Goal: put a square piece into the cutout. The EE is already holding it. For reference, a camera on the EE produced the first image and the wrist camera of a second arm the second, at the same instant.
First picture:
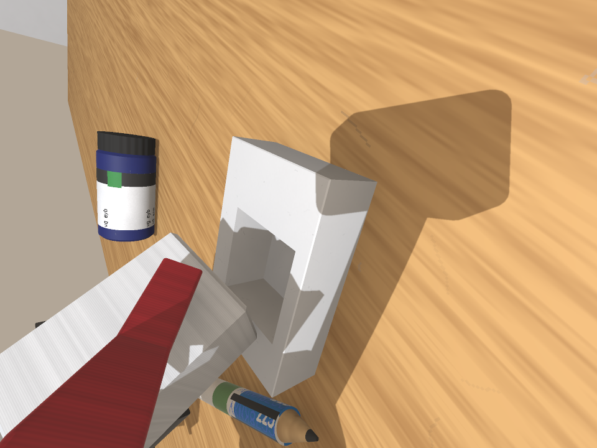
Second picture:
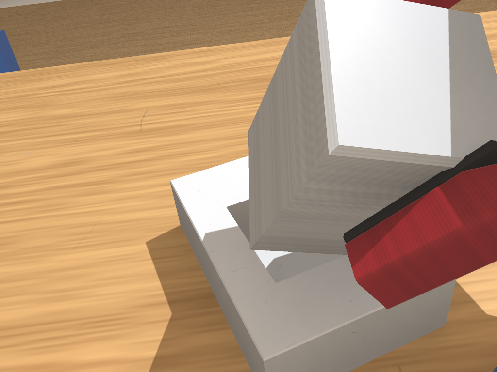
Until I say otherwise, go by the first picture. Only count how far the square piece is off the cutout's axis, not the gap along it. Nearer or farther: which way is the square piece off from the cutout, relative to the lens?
Farther

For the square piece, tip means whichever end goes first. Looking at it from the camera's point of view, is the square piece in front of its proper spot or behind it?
behind

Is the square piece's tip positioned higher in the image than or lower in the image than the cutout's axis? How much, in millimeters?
Lower, 3 mm

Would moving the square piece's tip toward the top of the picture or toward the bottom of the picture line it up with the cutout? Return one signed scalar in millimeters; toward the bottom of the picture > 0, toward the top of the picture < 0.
-3

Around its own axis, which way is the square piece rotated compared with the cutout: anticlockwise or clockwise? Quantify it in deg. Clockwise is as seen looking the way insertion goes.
Clockwise, 21°

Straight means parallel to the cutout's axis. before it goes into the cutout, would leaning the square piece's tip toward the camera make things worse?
yes

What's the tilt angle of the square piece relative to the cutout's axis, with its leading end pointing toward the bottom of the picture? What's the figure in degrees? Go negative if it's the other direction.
-30
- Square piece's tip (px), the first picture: (220, 287)
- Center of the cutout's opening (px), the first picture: (254, 272)
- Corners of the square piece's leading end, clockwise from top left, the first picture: (177, 234), (246, 306), (256, 332), (202, 274)
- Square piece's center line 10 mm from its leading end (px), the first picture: (194, 309)
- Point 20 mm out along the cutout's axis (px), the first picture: (197, 283)
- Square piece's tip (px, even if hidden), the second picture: (308, 193)
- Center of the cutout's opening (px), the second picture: (303, 221)
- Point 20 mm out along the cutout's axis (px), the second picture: (301, 163)
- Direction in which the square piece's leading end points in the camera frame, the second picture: [-0.22, 0.39, 0.89]
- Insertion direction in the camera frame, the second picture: [0.10, 0.80, 0.59]
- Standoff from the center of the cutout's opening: 12 mm
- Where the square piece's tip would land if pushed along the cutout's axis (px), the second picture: (309, 227)
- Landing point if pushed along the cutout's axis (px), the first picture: (252, 280)

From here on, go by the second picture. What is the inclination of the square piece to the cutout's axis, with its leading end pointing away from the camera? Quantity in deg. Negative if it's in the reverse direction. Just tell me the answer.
+29

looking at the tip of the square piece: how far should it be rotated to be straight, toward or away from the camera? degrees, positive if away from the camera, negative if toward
-29°

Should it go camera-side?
No.

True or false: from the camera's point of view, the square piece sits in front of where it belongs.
True
